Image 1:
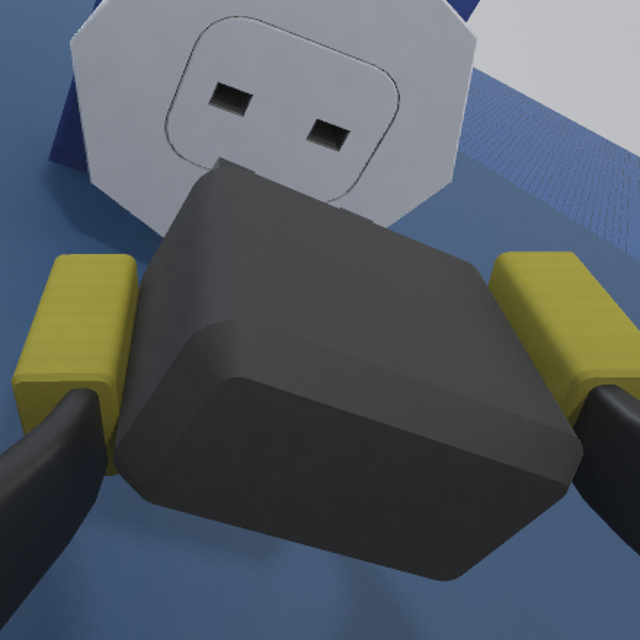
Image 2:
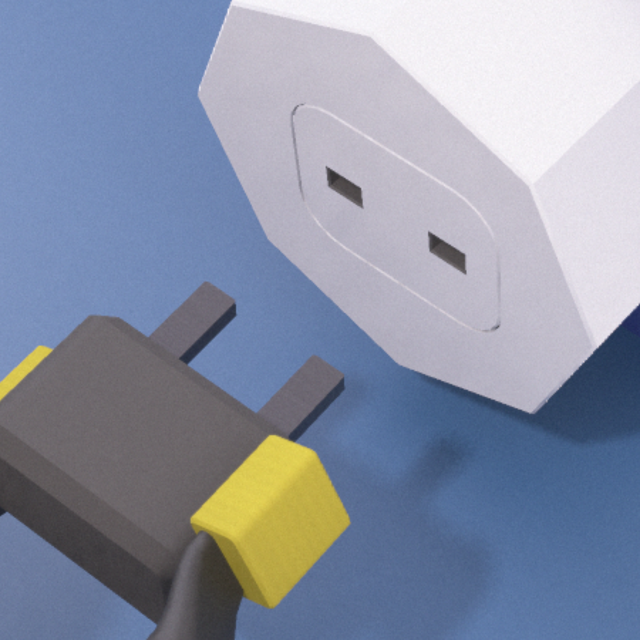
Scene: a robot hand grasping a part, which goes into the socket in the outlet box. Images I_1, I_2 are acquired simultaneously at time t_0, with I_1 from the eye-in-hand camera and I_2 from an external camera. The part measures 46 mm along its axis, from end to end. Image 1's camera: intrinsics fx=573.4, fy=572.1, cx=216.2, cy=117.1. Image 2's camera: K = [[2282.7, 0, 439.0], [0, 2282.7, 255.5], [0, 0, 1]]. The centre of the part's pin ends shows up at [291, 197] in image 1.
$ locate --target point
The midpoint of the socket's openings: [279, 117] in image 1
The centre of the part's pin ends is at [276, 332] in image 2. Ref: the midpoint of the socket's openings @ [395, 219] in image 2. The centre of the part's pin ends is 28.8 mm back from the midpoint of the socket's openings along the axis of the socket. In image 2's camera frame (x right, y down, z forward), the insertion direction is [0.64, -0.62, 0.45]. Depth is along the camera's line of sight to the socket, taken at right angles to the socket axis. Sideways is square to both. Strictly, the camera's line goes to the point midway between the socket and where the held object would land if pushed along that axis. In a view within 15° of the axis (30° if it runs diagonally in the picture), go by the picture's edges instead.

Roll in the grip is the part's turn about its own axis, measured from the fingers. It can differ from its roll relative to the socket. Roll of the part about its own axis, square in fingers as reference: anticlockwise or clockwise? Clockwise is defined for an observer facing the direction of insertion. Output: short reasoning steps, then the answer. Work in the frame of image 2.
Across its tip, its midline runs from [207, 286] to [346, 380]
Square in the fingers, that would run from [216, 312] to [339, 354]
So it's rolled about 26° clockwise
Answer: clockwise
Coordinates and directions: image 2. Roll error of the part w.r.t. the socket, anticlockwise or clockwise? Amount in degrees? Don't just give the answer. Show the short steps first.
Across its tip, its midline runs from [207, 286] to [346, 380]
Matched to the socket, that would run from [208, 290] to [346, 376]
So it's rolled about 5° clockwise
Answer: 5 degrees clockwise
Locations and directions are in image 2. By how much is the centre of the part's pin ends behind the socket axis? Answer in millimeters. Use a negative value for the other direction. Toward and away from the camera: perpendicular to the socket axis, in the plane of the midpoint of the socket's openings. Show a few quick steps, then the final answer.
Image 2: tip at [276, 332], socket at [395, 219]
Image 1: tip at [291, 197], socket at [279, 117]
Let g be the gap along the axis, d the offset away from image 2's camera, and s the offset downward in image 2
s ≈ 0.1 mm
In image 2 it looks 25.8 mm out along the axis: 0.89 g + 0.45 d = 25.8
In image 1 it looks 0.0 mm across the axis (right is positive): -0.87 d + 0.49 s = 0.0
Solving: g = 29.0 mm, d = 0.1 mm
Answer: 0.1
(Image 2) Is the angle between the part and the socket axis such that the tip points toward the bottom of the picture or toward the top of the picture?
up
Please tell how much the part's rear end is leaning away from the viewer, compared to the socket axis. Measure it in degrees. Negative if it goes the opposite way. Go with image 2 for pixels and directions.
-1
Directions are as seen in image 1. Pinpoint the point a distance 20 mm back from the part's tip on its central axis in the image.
[310, 285]
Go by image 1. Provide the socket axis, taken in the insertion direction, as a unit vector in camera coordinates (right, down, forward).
[0.03, -0.44, 0.90]
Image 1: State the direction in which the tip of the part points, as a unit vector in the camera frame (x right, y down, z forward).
[-0.01, -0.46, 0.89]
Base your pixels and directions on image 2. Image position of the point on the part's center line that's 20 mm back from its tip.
[192, 418]
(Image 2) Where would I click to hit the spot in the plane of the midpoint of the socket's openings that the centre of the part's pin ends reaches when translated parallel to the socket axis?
[395, 220]
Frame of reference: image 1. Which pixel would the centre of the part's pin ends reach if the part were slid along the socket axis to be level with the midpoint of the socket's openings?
[279, 118]
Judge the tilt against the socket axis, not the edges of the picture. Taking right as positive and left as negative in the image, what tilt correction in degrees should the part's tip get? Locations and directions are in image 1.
2°
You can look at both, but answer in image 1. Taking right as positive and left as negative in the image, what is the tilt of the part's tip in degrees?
-2°
